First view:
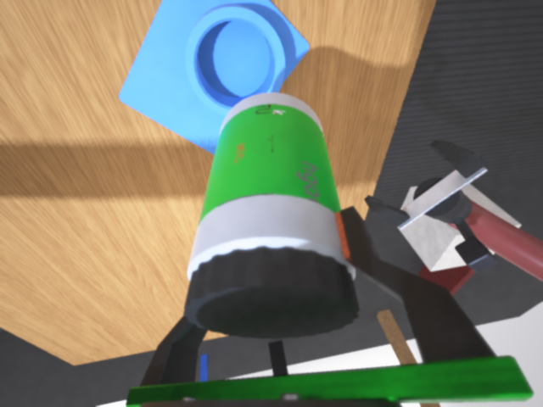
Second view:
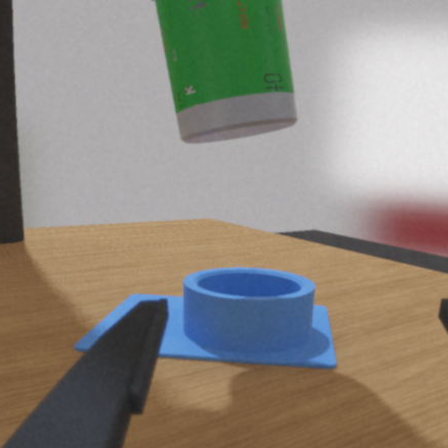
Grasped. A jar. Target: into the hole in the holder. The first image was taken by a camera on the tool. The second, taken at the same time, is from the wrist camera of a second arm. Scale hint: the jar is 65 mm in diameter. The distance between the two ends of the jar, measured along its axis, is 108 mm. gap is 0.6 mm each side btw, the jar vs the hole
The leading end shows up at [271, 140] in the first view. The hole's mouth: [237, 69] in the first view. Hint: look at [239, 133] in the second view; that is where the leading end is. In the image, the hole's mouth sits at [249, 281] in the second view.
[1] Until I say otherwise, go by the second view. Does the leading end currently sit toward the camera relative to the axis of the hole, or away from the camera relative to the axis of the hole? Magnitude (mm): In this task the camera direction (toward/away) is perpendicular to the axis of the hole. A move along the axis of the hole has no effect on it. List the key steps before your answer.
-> The second view: leading end at [239, 133], hole at [249, 281]
The first view: leading end at [271, 140], hole at [237, 69]
Let g be the gap along the axis, d the offset away from the second view's camera, and s the offset to the right in the second view
s ≈ -8.9 mm
In the second view it looks 80.7 mm out along the axis: 0.97 g + 0.24 d = 80.7
In the first view it looks 43.9 mm out along the axis: 0.24 g - 0.71 d - 0.67 s = 43.9
Solving: g = 89.0 mm, d = -23.4 mm
Final answer: Toward, 23.4 mm
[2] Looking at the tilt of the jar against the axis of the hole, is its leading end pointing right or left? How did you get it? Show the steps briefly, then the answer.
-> Leading end at [239, 133]
50 mm back along its center line: [224, 35]
If it were straight, that would be at [243, 33]
The difference has a component of 19.4 px left
At about 1.91 px/mm, that's 19.4 / 1.91 = 10.2 mm
Its rear end leans asin(10.2 / 50) = 12° that way, so its leading end points right
Final answer: Right
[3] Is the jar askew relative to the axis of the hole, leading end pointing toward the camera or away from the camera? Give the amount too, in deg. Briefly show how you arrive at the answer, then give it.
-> If it were straight, the jar would be seen about 91° from end-on
It's seen about 95° from end-on
Its rear end leans 95 - 91 = 4° away from the camera, so its leading end points toward the camera
Final answer: Toward, 4 degrees
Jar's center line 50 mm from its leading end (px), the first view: [271, 198]
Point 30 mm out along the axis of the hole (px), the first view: [239, 79]
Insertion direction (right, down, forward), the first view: [-0.17, -0.66, 0.73]
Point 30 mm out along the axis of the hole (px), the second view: [251, 234]
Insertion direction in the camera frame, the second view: [-0.04, 0.96, 0.28]
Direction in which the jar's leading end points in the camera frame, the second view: [0.16, 0.96, 0.22]
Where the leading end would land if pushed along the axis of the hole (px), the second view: [234, 290]
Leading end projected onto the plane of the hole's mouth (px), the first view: [254, 94]
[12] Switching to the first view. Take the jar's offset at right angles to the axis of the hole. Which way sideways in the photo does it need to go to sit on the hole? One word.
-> left
